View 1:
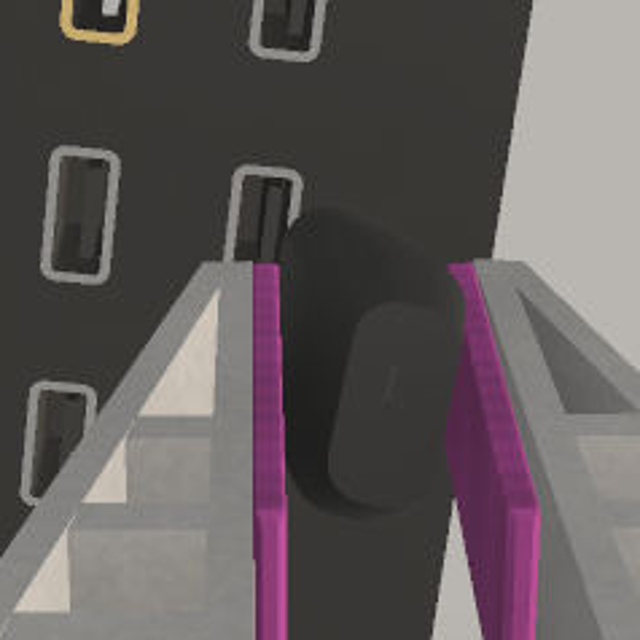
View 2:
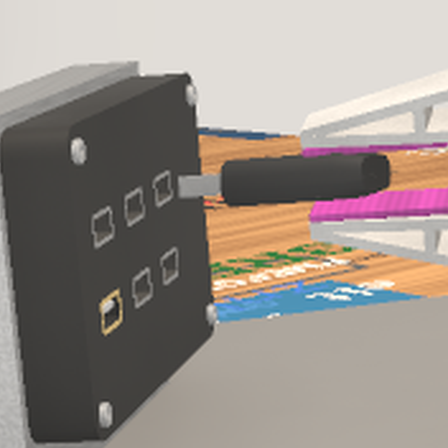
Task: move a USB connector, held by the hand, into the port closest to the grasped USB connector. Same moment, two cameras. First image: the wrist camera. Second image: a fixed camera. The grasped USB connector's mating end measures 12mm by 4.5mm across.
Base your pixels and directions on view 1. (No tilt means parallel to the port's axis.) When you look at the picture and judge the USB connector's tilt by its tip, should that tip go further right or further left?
The tip should go further right.

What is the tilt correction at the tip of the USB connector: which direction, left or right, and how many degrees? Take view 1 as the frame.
Right, 6.1°

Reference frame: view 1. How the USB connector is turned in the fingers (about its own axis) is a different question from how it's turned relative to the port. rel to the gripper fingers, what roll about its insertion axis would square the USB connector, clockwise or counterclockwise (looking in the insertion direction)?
counterclockwise

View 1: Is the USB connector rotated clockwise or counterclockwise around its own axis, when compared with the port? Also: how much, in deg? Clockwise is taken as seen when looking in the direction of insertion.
7.0 degrees clockwise

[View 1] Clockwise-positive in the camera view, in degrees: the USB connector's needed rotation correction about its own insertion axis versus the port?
-7.0°

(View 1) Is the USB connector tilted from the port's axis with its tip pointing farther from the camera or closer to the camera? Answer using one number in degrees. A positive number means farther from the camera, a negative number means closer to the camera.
+16.8

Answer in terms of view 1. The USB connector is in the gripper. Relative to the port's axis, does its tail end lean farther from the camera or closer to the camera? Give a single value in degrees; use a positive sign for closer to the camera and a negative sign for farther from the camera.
+16.8
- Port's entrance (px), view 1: [261, 234]
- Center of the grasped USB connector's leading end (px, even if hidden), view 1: [306, 294]
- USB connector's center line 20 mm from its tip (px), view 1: [338, 334]
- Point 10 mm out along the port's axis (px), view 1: [262, 278]
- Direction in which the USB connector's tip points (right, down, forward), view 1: [-0.09, 0.06, 0.99]
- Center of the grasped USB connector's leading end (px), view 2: [192, 186]
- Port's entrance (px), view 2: [134, 206]
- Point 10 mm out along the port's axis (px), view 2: [178, 204]
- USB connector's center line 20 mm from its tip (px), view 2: [273, 180]
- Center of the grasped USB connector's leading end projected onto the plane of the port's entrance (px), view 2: [131, 189]
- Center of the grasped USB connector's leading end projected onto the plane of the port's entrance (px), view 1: [301, 232]

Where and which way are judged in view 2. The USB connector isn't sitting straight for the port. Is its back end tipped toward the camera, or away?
Toward

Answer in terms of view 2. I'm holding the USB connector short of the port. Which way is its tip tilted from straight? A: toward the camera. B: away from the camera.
B
